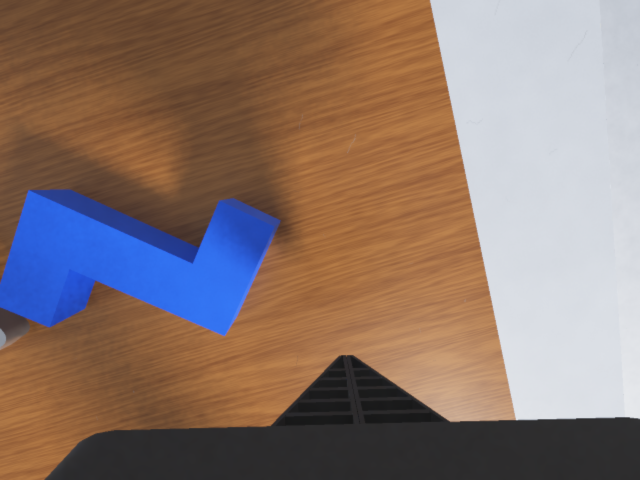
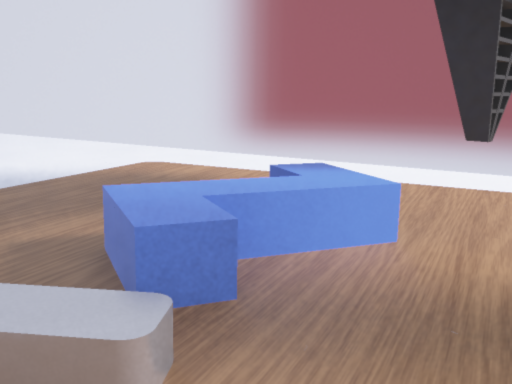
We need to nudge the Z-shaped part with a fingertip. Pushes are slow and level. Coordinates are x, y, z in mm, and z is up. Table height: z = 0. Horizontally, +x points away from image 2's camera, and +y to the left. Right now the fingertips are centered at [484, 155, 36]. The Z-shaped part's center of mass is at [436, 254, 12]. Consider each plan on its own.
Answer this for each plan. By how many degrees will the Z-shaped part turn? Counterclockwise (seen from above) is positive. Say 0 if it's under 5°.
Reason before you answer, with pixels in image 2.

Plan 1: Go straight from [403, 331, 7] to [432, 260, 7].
Center of mass: [257, 215]
Path: [12, 247] to [239, 227]
Looking along the push, its line passes 1 mm right of the center of mass.
That leaves almost no lever to turn it.
Answer: 0

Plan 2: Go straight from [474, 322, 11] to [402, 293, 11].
Center of mass: [257, 215]
Path: [104, 192] to [132, 239]
Looking along the push, its line passes 49 mm right of the center of mass.
Pushing on the right turns it counterclockwise.
Answer: 26

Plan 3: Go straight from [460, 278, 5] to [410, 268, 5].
Center of mass: [257, 215]
Path: [198, 215] to [214, 251]
Looking along the push, its line passes 19 mm right of the center of mass.
Pushing on the right turns it counterclockwise.
Answer: 32

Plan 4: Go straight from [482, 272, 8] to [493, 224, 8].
Center of mass: [257, 215]
Path: [218, 198] to [320, 196]
Looking along the push, its line passes 49 mm left of the center of mass.
Pushing on the left turns it clockwise.
Answer: -23

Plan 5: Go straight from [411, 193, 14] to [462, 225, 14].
Center of mass: [257, 215]
Path: [444, 228] to [327, 195]
Looking along the push, its line passes 39 mm right of the center of mass.
Pushing on the right turns it counterclockwise.
Answer: 25

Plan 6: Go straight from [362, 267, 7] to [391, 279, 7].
Center of mass: [257, 215]
Path: [205, 305] to [172, 265]
Looking along the push, its line passes 40 mm left of the center of mass.
Pushing on the left turns it clockwise.
Answer: -13
